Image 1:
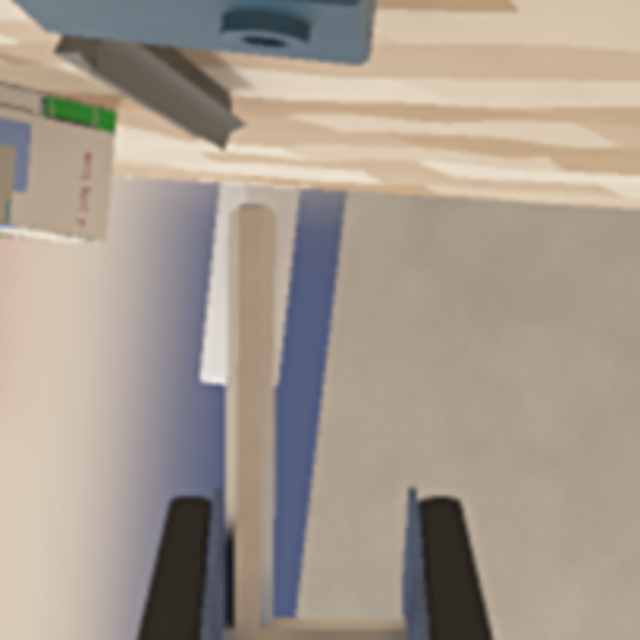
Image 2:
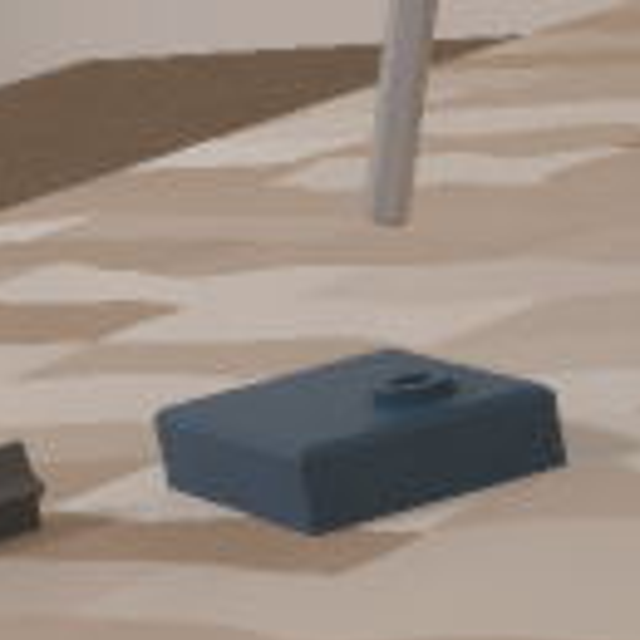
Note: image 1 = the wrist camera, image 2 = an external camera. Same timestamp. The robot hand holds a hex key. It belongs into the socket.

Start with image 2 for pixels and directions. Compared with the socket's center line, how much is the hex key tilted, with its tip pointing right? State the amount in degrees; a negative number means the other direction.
-18
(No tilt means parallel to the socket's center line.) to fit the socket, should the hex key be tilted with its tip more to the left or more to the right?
right
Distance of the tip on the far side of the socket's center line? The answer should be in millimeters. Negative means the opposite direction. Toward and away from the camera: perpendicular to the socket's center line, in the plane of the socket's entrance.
-0.6
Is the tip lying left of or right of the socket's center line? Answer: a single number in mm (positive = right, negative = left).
0.4
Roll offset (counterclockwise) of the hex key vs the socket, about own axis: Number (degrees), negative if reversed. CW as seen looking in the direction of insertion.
-2
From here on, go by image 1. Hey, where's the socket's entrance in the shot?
(264, 41)
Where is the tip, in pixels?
(252, 211)
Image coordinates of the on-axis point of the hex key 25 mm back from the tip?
(250, 415)
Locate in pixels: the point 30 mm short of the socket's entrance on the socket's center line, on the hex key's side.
(236, 301)
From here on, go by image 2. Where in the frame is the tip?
(384, 221)
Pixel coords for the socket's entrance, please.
(410, 379)
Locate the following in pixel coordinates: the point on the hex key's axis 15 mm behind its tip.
(401, 94)
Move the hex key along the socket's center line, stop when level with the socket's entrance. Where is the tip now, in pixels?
(414, 379)
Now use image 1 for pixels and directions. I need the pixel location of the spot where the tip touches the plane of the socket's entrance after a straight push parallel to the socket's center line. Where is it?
(270, 42)
